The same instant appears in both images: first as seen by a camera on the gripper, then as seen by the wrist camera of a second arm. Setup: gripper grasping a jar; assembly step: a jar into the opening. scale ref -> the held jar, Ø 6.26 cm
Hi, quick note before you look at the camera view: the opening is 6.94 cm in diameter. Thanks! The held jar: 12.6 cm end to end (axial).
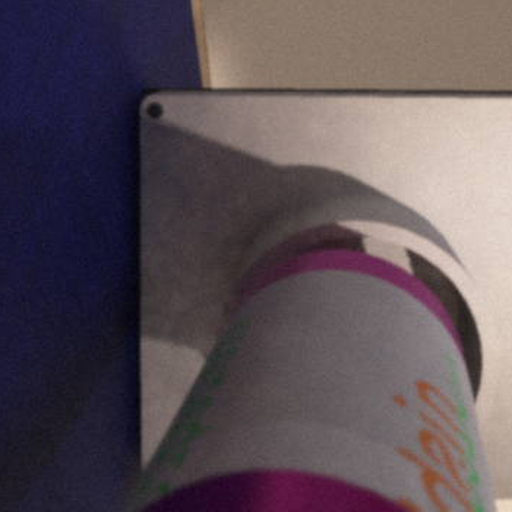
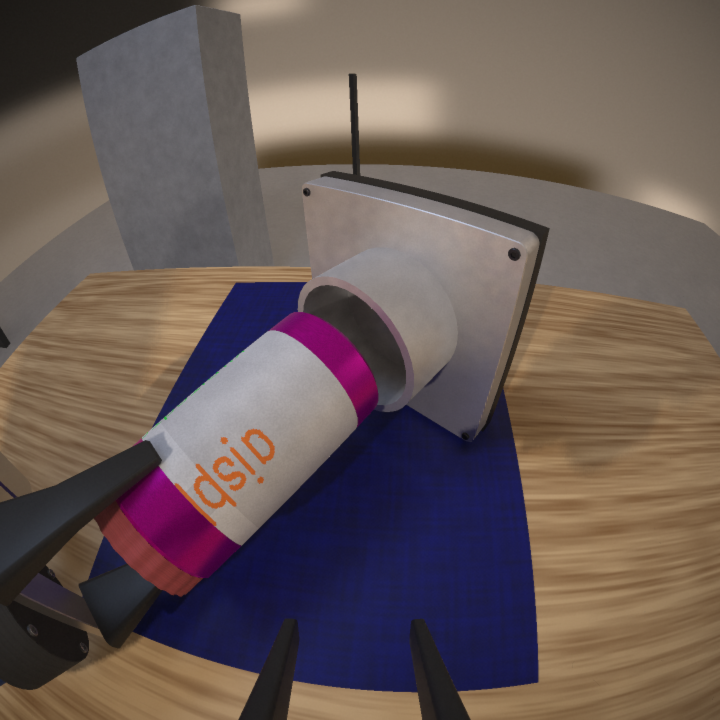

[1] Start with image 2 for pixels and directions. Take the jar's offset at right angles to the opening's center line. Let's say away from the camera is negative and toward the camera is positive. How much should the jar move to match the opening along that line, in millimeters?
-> +5.5 mm
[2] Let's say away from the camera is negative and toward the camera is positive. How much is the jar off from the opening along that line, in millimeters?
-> -5.5 mm
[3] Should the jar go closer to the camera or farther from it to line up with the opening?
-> Closer
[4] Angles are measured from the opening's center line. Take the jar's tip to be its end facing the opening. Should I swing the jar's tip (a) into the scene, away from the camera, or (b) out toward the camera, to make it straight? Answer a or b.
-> a
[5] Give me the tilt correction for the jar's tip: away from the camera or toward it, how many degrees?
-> Away from the camera, 3°
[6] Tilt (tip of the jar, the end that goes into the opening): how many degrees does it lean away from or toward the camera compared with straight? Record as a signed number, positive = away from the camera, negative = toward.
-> -3°
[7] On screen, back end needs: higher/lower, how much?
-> Higher, 5°
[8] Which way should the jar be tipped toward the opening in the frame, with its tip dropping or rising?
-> dropping
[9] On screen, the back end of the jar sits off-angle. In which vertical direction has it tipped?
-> Down
